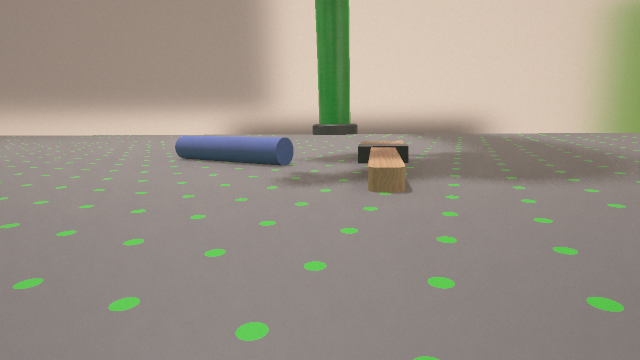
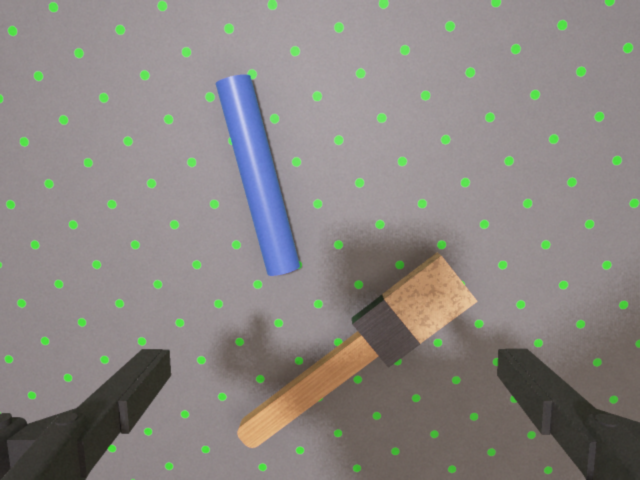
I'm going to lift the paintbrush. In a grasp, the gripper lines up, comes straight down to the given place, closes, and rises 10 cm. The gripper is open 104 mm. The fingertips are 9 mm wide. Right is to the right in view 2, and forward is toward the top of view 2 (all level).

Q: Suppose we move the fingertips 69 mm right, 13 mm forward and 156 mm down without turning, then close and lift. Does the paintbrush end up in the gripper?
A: No
